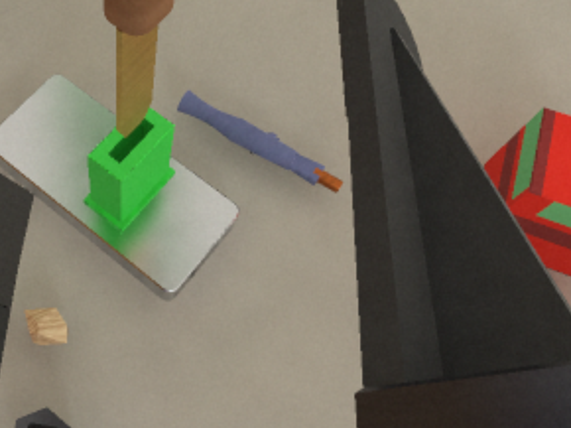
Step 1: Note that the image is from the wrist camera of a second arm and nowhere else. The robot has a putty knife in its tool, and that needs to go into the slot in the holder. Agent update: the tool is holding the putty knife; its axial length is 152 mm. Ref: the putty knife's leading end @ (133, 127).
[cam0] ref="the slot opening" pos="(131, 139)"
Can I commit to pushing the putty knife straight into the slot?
Yes. It's lined up and straight, so guide it straight in.
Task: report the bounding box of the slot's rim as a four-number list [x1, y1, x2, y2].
[107, 117, 155, 163]
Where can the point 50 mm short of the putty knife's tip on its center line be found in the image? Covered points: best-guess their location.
(137, 38)
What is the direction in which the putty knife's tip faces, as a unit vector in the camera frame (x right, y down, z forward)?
[0.00, 0.44, 0.90]
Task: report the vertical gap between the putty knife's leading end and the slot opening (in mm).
9.6 mm
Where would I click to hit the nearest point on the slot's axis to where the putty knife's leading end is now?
(132, 126)
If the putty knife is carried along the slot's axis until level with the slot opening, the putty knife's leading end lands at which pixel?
(133, 140)
